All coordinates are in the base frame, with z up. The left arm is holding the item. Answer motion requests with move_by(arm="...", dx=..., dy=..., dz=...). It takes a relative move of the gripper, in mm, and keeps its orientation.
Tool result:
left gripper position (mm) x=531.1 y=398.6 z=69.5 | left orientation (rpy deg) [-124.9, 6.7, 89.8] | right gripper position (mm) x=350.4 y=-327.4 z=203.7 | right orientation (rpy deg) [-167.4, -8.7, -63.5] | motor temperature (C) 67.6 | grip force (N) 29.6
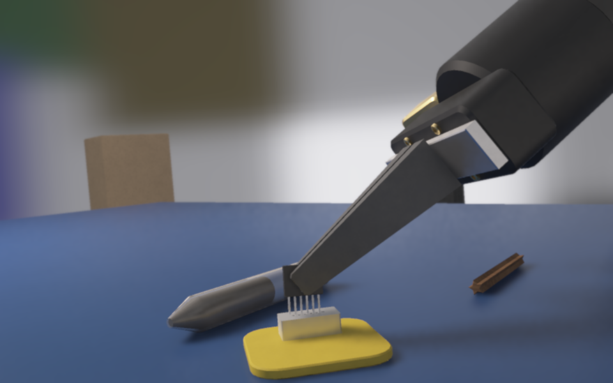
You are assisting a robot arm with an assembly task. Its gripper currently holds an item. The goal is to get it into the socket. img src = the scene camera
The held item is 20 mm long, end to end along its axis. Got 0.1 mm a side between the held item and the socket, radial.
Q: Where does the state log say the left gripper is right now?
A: x=531.1 y=398.6 z=69.5
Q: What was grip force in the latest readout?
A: 29.6 N
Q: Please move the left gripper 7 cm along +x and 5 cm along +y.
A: move_by(arm="left", dx=70.0, dy=50.0, dz=0.0)
